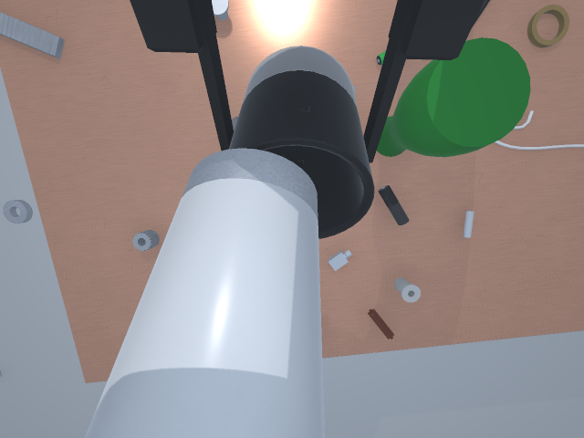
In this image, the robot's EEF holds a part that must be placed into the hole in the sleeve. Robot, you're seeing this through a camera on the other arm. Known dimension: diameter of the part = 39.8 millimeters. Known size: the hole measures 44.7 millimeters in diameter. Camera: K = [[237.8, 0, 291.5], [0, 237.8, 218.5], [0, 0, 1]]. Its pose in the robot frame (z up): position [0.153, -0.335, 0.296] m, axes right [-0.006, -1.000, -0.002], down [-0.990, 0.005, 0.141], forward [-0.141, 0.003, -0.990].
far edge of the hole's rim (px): (288, 237)
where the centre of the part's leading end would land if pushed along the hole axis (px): (255, 194)
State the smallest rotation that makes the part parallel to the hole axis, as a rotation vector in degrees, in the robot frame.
[0, 0, 0]
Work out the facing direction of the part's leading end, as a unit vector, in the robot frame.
[0.72, -0.04, -0.69]
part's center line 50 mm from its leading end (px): (224, 381)
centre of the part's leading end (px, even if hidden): (255, 194)
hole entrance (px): (295, 203)
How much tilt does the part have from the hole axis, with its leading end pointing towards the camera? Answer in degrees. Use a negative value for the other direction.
0
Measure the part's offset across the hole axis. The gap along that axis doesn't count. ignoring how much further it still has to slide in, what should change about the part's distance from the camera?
make it farther
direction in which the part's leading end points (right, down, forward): [0.04, -0.81, 0.58]
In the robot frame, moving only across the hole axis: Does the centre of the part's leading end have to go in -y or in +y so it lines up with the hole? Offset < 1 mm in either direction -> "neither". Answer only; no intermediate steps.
-y
